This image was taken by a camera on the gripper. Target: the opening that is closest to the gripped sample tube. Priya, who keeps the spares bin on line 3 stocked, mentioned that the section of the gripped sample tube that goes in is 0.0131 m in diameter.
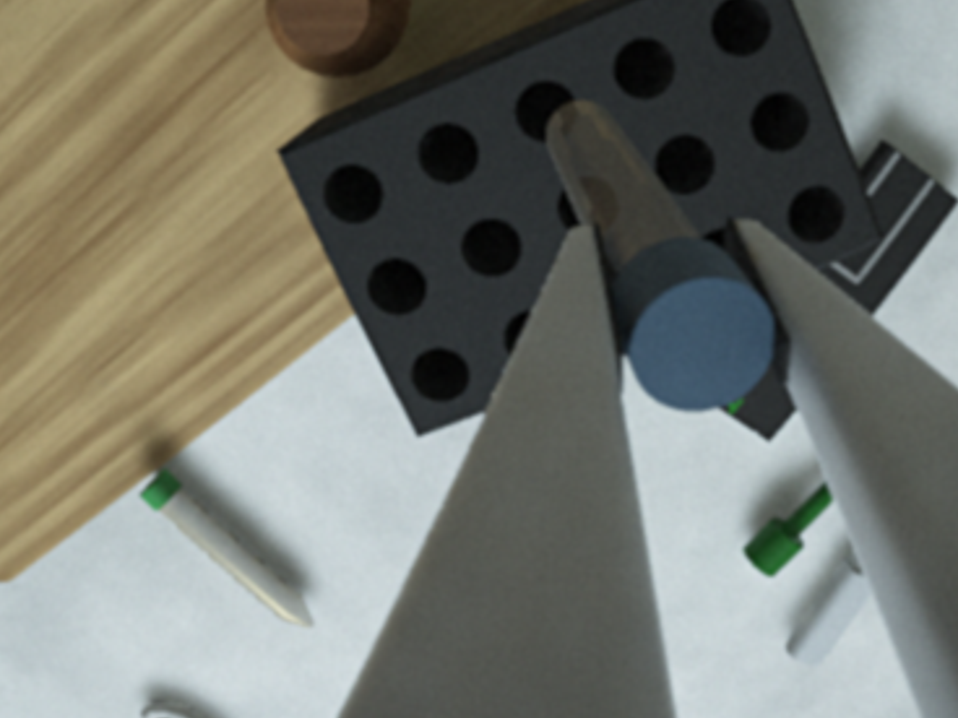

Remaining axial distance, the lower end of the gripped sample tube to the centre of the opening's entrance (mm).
Unclear from nearly end-on: roughly 43 to 69 mm. A side view would help.

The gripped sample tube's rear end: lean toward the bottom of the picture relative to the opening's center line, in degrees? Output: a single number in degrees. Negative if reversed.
5

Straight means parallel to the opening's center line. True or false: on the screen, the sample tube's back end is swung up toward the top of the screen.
False
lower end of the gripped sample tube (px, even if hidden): (580, 134)

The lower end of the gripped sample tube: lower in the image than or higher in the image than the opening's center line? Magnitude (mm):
higher, 3.3 mm

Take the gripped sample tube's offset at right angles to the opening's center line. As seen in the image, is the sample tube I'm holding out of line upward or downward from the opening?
upward
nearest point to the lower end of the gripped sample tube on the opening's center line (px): (552, 151)
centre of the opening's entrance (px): (546, 111)
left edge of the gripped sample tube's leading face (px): (549, 134)
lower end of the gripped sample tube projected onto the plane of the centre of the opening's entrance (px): (568, 97)
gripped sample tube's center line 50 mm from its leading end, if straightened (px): (600, 191)
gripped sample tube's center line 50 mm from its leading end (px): (631, 222)
